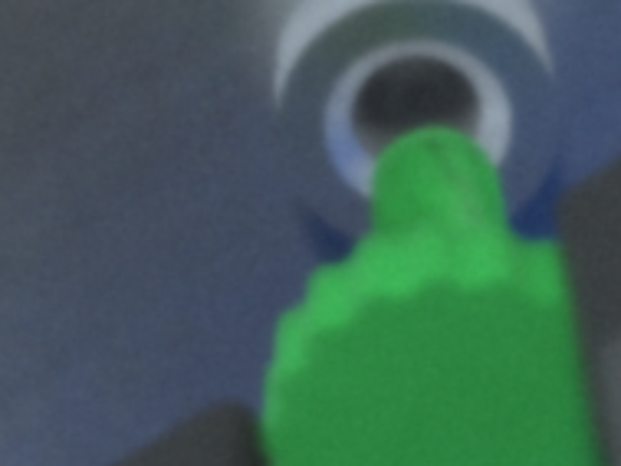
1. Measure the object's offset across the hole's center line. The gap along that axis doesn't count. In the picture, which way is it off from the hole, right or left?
right

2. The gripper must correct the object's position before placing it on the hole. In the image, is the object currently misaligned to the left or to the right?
To the right
